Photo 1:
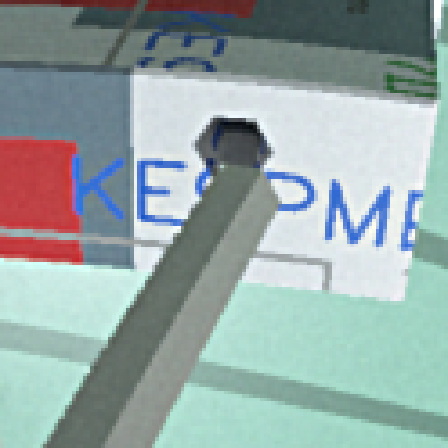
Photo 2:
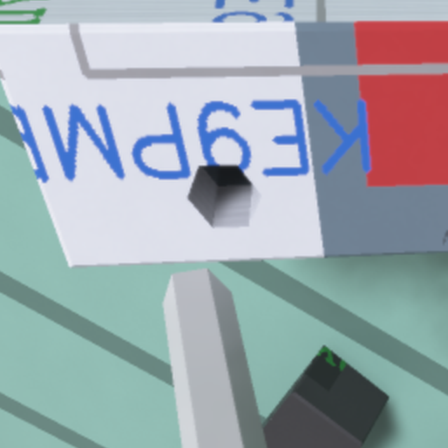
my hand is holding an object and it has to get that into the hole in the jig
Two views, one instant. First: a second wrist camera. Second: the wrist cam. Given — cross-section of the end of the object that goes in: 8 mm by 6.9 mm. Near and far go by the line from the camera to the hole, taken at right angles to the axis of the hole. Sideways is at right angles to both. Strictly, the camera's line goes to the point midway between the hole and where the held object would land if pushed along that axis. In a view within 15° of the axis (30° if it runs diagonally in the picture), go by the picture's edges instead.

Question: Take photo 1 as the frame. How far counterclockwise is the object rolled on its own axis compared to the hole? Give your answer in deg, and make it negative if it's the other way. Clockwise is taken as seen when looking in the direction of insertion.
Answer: 2
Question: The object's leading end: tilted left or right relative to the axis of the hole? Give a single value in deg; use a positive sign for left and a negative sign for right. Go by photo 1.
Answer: -9
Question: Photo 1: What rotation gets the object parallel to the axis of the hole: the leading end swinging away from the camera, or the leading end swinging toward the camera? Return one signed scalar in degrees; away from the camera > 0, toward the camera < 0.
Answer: 2
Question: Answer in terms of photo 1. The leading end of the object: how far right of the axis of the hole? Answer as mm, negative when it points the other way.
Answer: 2.4
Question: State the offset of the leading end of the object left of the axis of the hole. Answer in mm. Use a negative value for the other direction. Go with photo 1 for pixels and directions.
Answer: -2.4
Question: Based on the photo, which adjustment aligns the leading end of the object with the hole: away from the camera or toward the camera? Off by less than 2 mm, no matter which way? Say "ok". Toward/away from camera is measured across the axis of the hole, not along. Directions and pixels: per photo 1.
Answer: Away
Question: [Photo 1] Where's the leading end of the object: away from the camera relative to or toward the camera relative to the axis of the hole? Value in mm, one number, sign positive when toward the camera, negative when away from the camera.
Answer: 4.4
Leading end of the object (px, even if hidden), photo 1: (244, 193)
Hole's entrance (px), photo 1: (232, 148)
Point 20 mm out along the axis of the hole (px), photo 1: (205, 243)
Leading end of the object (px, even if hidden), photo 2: (197, 295)
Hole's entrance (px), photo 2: (224, 196)
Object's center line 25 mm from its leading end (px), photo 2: (220, 424)
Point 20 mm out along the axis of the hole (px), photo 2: (214, 282)
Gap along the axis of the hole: 16.1 mm
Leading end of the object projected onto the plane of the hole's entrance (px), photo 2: (206, 227)
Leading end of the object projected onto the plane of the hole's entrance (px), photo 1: (262, 121)
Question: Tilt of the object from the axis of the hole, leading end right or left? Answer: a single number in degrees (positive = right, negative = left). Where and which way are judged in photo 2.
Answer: -9
